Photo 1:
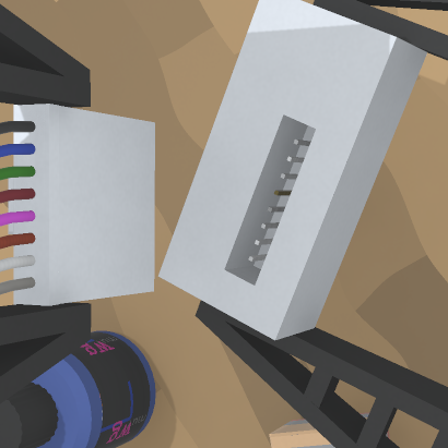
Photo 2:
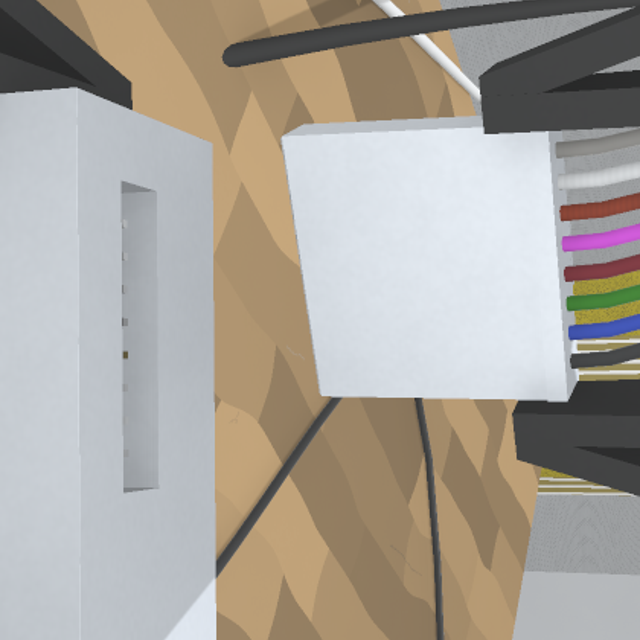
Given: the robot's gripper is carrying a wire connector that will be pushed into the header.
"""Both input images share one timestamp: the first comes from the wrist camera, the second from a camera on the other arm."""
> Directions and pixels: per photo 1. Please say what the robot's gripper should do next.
Twist the wire connector 23° clockwise, as seen from its tail end. Shift the wire connector 0.8 mm toward the top of the picture and 18.0 mm toward the viewer. Then guide it straight in.

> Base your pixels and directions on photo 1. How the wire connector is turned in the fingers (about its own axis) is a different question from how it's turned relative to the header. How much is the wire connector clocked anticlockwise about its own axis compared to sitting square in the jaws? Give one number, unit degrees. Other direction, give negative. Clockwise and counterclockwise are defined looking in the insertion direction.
0
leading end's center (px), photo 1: (141, 207)
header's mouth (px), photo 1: (268, 201)
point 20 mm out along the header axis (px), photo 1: (205, 201)
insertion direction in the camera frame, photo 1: [0.41, -0.04, 0.91]
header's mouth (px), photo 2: (140, 338)
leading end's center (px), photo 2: (309, 263)
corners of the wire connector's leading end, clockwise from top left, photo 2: (278, 136), (300, 124), (337, 375), (318, 396)
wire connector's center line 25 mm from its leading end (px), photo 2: (551, 259)
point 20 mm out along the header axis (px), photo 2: (346, 333)
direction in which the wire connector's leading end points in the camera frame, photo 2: [-0.96, -0.01, 0.28]
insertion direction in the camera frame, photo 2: [-0.96, 0.01, 0.27]
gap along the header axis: 9.9 mm
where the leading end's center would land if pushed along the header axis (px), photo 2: (220, 266)
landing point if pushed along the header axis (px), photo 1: (174, 206)

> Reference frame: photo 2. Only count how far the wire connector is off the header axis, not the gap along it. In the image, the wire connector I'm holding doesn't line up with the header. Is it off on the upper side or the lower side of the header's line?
upper

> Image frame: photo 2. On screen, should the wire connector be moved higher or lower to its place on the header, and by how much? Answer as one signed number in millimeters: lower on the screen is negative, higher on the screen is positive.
-6.6 mm
